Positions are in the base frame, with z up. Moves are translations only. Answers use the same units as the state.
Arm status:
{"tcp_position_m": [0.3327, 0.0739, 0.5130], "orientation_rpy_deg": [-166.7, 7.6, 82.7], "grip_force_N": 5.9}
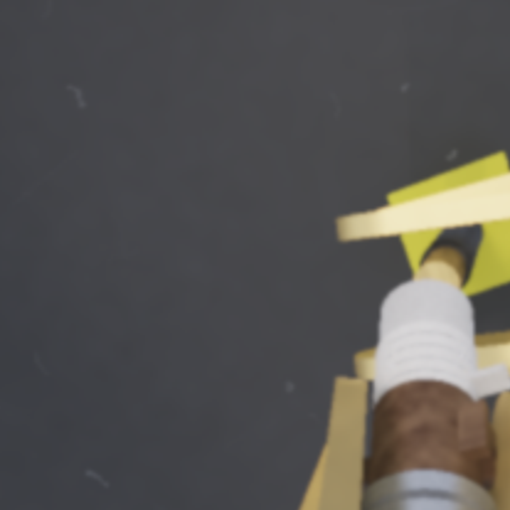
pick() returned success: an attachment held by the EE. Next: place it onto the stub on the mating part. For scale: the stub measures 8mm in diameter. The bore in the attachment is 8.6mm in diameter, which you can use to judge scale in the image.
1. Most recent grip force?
5.9 N
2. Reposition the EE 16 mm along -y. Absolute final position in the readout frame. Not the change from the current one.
[0.3327, 0.0579, 0.5130]
